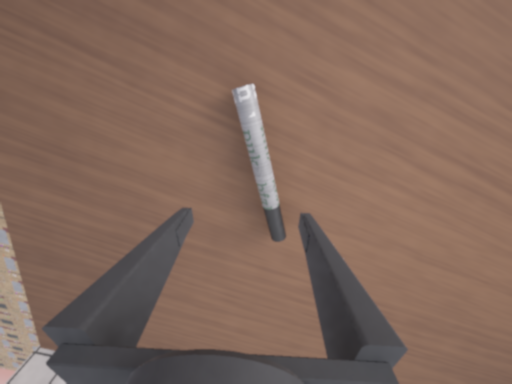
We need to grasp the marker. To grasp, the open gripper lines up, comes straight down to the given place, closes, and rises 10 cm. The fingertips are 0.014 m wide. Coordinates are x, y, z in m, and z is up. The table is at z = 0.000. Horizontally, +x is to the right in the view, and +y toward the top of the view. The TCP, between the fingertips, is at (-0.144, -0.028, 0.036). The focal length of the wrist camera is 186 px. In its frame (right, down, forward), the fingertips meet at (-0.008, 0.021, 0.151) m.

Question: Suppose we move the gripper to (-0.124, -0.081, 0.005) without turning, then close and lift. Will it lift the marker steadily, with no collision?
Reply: No

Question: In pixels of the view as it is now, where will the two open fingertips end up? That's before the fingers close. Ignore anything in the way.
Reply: (228, 239) and (307, 242)

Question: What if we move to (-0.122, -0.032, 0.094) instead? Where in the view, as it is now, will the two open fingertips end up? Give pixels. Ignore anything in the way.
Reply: (197, 283) and (357, 292)

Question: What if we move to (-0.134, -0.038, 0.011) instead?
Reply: (213, 208) and (304, 212)

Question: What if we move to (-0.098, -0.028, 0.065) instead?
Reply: (246, 240) and (376, 247)
